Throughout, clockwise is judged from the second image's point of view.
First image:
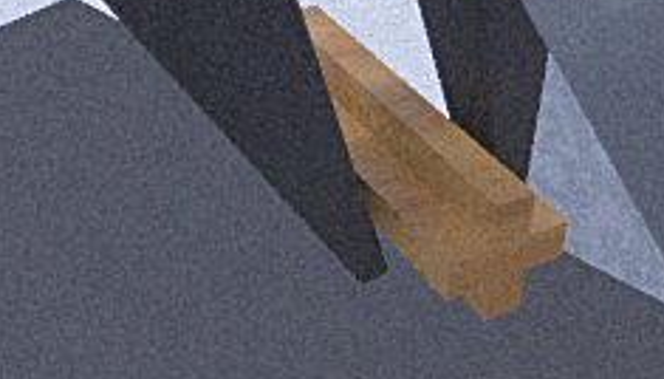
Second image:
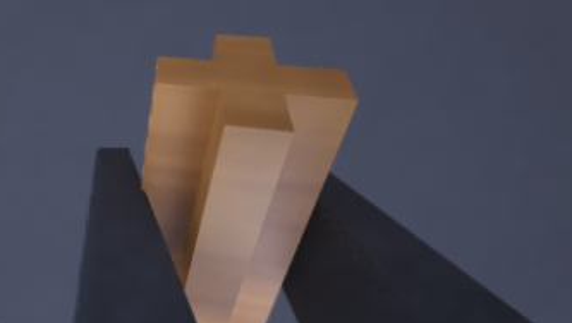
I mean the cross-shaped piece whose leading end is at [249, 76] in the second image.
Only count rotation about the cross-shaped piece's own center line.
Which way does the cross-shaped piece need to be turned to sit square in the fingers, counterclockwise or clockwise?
Counterclockwise
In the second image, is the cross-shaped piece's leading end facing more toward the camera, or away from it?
Toward
